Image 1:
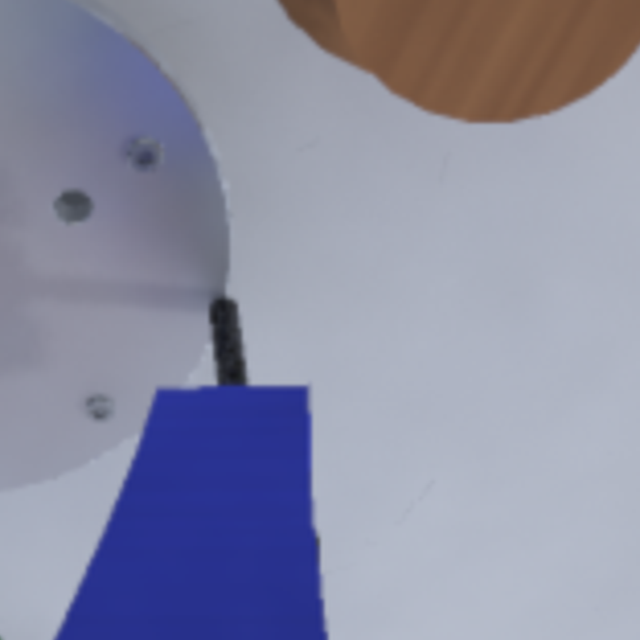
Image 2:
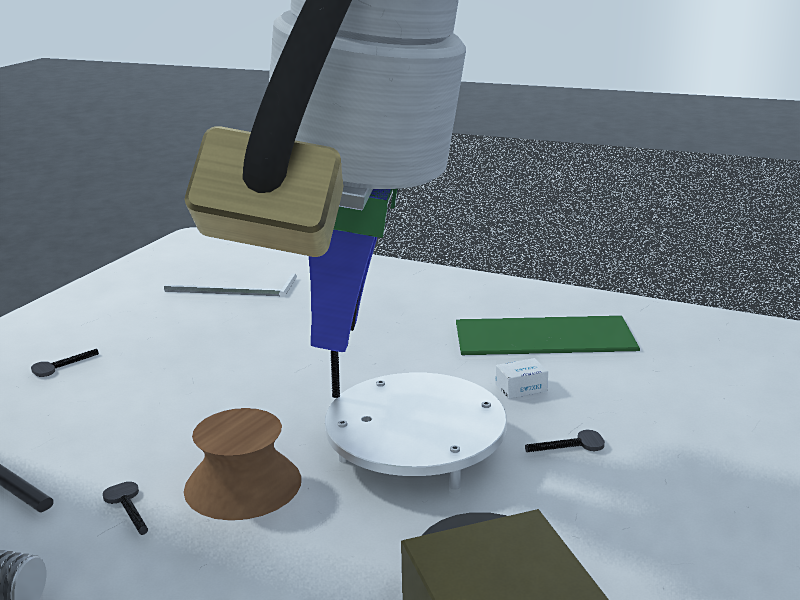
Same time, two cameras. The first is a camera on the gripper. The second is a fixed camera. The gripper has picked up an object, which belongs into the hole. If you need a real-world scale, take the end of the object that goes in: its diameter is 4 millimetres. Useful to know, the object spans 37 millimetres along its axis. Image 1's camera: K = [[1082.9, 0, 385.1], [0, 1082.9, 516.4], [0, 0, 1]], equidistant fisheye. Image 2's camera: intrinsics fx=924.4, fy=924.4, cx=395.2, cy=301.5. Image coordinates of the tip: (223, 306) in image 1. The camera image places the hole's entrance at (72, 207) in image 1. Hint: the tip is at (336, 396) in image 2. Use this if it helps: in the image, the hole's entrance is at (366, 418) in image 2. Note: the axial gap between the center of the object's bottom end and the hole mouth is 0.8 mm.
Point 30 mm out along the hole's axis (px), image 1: (57, 350)
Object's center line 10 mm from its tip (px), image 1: (229, 358)
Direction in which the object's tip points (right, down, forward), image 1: [-0.18, -0.79, 0.59]
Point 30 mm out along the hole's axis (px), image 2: (364, 360)
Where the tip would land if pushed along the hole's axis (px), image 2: (336, 398)
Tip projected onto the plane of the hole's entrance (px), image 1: (222, 303)

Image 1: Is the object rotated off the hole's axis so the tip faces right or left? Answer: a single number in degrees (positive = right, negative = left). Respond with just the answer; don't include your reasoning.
-1

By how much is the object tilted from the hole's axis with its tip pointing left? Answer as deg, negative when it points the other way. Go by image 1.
1

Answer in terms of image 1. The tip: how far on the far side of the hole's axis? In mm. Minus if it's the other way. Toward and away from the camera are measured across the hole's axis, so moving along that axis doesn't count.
15.1

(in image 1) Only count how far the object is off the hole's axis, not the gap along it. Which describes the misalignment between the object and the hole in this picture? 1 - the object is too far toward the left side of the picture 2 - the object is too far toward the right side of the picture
2

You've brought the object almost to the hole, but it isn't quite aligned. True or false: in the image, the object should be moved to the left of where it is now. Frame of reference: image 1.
True

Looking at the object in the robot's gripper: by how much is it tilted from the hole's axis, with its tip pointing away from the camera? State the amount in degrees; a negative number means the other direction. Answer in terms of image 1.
-7

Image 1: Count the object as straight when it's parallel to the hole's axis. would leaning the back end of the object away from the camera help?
no

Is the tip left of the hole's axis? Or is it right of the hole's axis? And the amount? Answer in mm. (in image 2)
13.6 mm left
